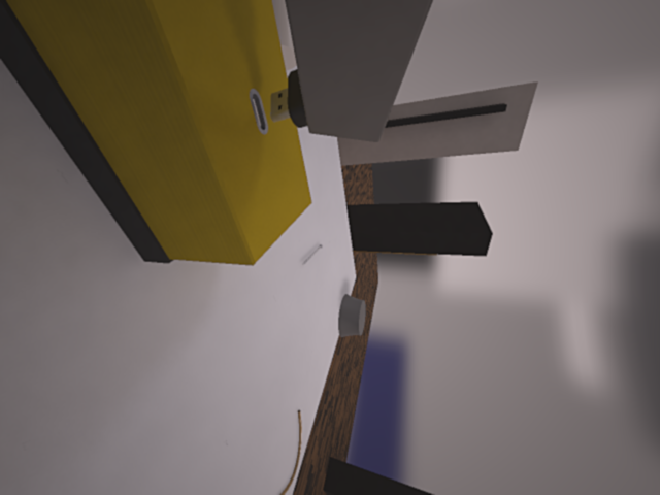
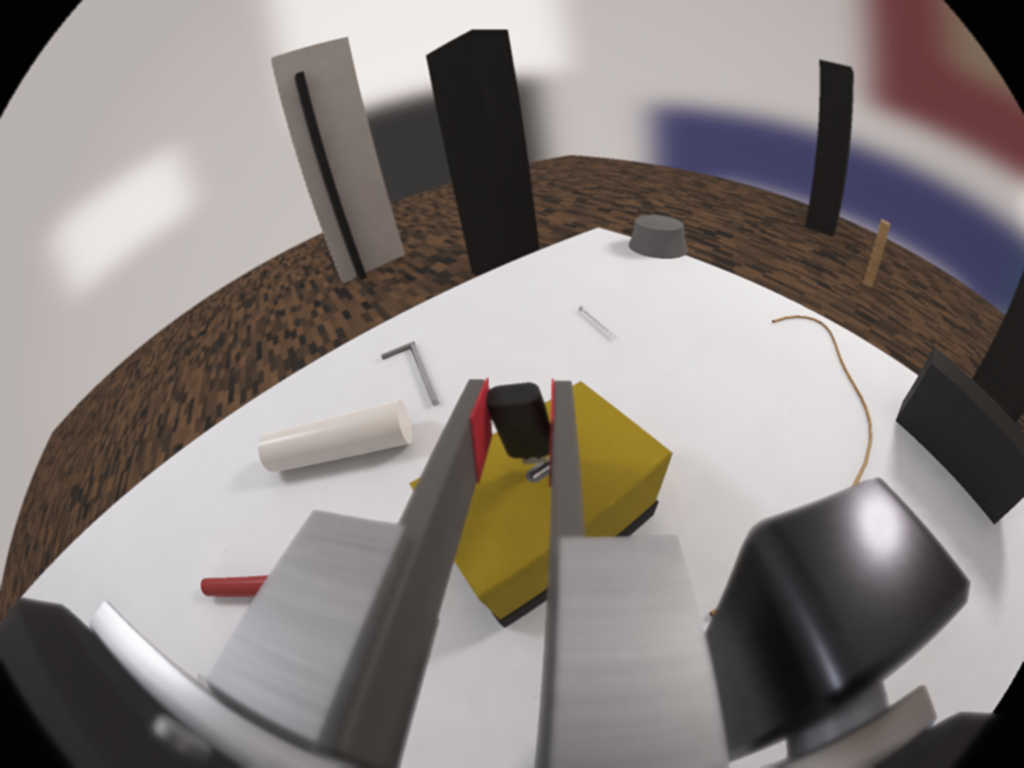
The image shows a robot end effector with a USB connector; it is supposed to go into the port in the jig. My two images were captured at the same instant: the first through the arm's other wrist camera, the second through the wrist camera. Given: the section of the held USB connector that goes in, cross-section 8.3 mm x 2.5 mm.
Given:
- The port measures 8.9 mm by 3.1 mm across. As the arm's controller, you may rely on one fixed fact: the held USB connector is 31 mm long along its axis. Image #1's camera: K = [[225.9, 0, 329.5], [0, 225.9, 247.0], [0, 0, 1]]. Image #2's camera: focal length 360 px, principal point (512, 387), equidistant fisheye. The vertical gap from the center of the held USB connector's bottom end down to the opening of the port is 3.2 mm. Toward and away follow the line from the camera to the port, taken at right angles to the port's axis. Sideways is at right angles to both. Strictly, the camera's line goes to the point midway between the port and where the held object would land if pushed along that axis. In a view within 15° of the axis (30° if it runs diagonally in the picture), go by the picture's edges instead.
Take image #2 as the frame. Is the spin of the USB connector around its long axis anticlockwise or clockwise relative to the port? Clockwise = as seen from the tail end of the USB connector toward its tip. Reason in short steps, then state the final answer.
Across its tip, its midline runs from (522, 461) to (548, 459)
Matched to the port, that would run from (524, 468) to (545, 453)
So it's rolled about 39° clockwise
=> Clockwise
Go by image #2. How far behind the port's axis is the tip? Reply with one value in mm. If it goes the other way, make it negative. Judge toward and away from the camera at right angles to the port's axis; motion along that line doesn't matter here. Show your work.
Image #2: tip at (534, 460), port at (541, 470)
Image #1: tip at (272, 107), port at (259, 112)
Let g be the gap along the axis, d the offset away from image #2's camera, and s the offset to the right in image #2
s ≈ -1.6 mm
In image #2 it looks 3.3 mm out along the axis: 0.55 g + 0.83 d + 0.01 s = 3.3
In image #1 it looks 4.0 mm out along the axis: 0.84 g + 0.46 d - 0.28 s = 4.0
Solving: g = 3.2 mm, d = 1.9 mm
=> 1.9
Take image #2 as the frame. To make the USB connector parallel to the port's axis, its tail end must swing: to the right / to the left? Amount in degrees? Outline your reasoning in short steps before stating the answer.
Tip at (534, 460)
30 mm back along its center line: (512, 395)
If it were straight, that would be at (523, 391)
The difference has a component of 11.5 px to the left
At about 4.02 px/mm, that's 11.5 / 4.02 = 2.9 mm
Its tail end leans asin(2.9 / 30) = 6° that way, so its tip points to the right
=> 6° right
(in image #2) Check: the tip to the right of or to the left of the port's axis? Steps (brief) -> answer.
Tip at (534, 460), port at (541, 470)
Gap along the axis ≈ 3.2 mm
Pushed straight in, it lands at (535, 466)
Its miss has a component of 5.2 px to the left
Scale that way ≈ 3.17 px/mm
Offset = 5.2 / 3.17 = 1.6 mm
=> Left
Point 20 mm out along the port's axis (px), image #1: (325, 99)
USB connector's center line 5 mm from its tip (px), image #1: (287, 102)
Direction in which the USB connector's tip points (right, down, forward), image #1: [-0.93, 0.06, 0.36]
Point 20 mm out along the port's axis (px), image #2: (536, 430)
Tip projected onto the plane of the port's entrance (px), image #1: (263, 109)
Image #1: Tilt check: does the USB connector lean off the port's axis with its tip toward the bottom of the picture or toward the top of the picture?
Down
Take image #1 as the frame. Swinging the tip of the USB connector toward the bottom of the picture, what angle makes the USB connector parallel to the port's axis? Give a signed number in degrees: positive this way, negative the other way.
-5
